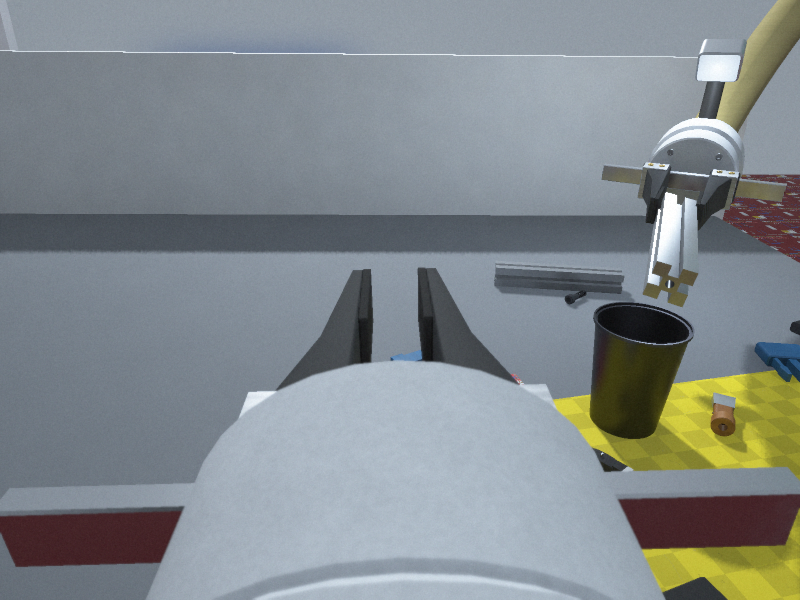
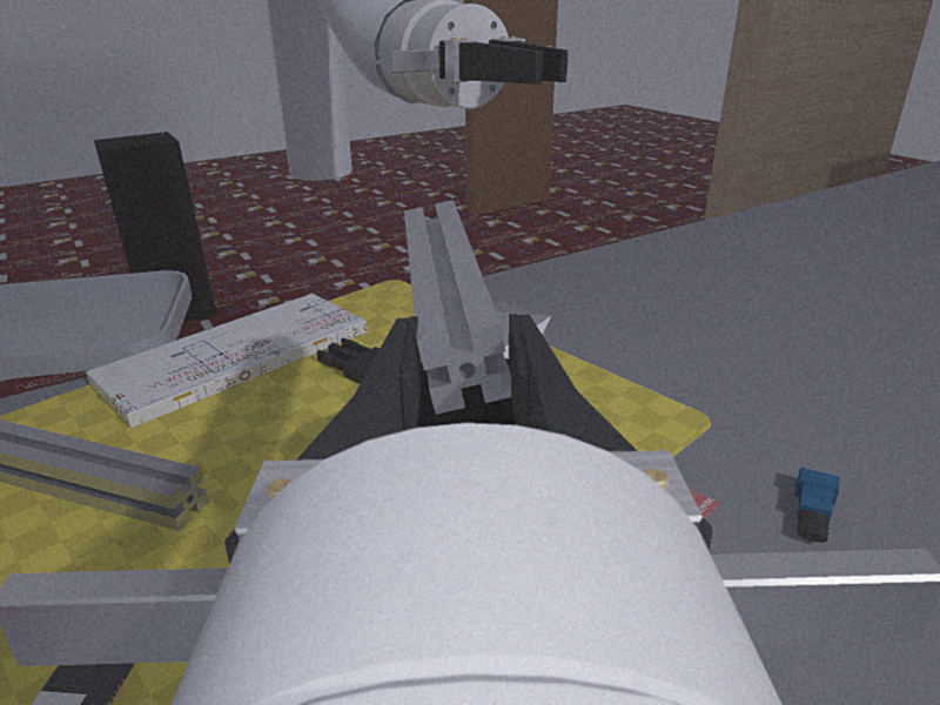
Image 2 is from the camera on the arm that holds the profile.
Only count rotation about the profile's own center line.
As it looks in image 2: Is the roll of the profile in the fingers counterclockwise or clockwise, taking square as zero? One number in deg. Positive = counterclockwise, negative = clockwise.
10
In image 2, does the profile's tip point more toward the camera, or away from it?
Away
